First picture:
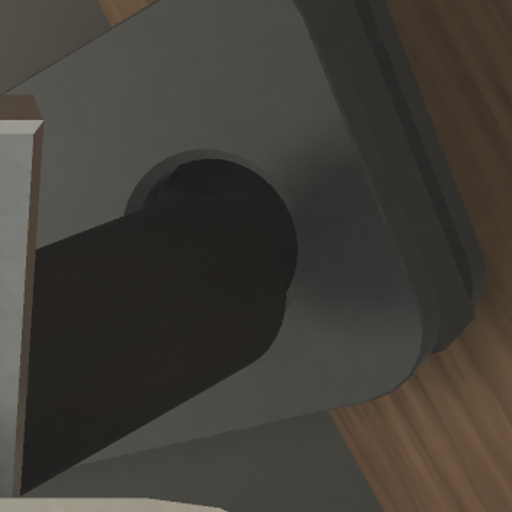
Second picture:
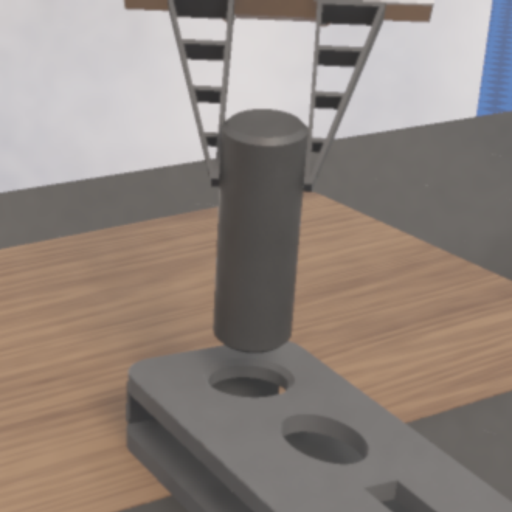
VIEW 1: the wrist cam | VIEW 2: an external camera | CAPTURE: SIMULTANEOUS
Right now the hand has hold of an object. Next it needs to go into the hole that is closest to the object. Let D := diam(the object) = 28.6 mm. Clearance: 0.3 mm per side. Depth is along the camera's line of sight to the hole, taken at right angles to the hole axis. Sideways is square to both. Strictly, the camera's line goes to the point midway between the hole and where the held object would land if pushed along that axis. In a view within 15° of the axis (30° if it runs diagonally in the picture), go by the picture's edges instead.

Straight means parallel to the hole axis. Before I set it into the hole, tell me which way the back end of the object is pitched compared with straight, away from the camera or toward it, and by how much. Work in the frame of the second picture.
Toward the camera by 7°
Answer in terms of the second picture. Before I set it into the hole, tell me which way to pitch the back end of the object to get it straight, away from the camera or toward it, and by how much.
Away from the camera by 7°
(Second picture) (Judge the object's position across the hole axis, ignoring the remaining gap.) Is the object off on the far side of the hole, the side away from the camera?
Yes
